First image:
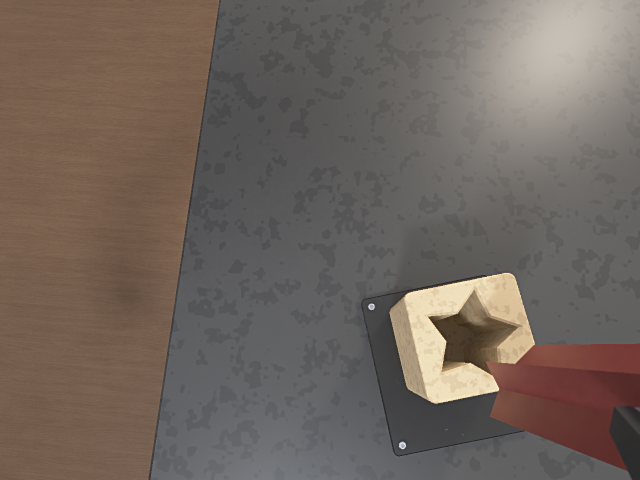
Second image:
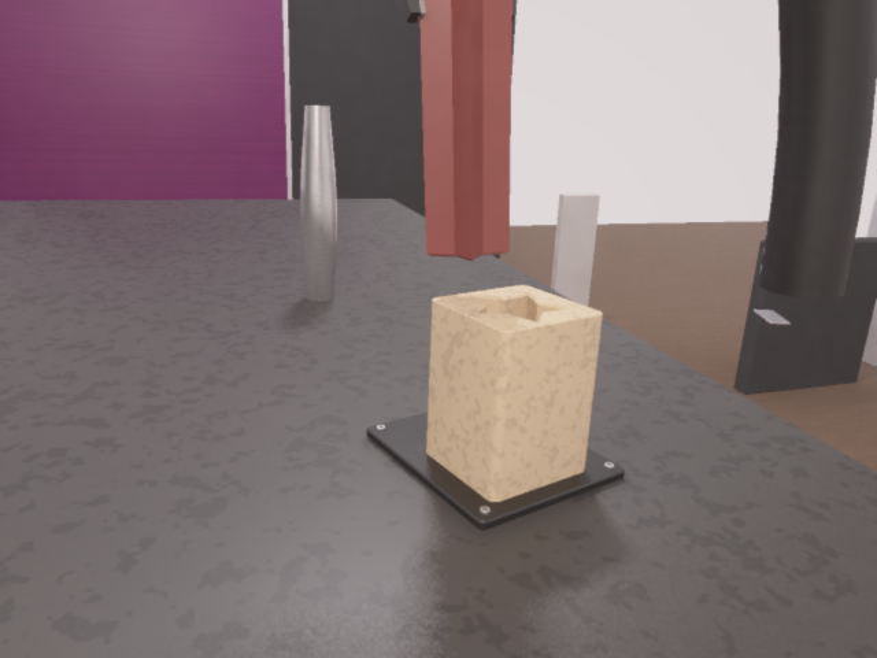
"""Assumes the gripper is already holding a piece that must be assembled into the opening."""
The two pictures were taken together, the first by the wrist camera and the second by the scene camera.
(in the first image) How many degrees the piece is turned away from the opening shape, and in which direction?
11° clockwise
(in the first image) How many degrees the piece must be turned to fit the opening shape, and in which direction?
11° counterclockwise
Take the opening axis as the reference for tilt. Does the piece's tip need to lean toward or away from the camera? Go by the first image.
It needs to lean away from the camera.
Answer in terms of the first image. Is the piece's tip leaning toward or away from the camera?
It's leaning toward the camera.
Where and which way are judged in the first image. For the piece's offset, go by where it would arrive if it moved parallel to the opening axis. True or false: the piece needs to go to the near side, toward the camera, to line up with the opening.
True
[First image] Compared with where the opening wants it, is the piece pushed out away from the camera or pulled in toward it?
Pushed out
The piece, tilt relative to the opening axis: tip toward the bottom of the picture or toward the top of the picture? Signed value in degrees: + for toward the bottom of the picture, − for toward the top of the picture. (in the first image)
0
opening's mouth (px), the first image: [472, 336]
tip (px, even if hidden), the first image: [522, 388]
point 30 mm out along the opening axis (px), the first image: [494, 333]
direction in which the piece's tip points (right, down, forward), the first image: [-0.01, 0.21, 0.98]
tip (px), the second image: [466, 252]
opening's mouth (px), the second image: [516, 305]
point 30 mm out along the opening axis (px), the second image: [521, 229]
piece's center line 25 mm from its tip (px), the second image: [465, 190]
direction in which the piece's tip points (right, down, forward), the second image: [0.02, 0.95, 0.32]
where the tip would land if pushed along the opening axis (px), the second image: [464, 294]
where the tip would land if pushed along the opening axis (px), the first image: [507, 385]
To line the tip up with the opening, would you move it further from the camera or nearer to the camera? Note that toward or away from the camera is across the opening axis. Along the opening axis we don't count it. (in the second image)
nearer
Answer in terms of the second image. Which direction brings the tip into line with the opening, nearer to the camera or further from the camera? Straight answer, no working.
nearer
